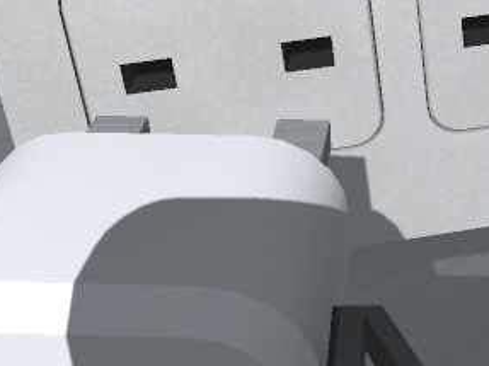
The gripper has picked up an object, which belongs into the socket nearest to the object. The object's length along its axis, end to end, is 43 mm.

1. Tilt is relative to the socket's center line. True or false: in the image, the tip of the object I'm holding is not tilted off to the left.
True
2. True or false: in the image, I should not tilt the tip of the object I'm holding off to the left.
False
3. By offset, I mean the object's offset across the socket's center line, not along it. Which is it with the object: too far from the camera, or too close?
Too close to the camera, 1 mm.
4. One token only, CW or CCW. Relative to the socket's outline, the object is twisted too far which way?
CW
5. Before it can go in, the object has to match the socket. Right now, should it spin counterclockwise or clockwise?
counterclockwise
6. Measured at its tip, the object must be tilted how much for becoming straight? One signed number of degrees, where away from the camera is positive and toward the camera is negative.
+2.8°
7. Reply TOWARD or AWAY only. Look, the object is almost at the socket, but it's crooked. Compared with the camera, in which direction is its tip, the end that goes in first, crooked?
TOWARD
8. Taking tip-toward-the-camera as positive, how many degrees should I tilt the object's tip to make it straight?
-2.8 degrees
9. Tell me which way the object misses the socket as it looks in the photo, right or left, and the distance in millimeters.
Left, 1 millimeter
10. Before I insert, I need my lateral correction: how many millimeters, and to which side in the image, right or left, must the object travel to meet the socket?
1 mm, right
